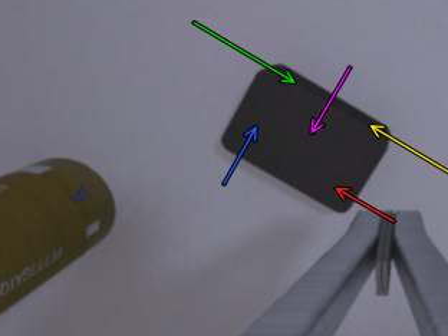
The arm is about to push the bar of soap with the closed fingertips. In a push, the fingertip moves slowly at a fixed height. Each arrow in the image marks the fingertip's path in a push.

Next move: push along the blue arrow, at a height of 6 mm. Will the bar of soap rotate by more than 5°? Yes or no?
Yes
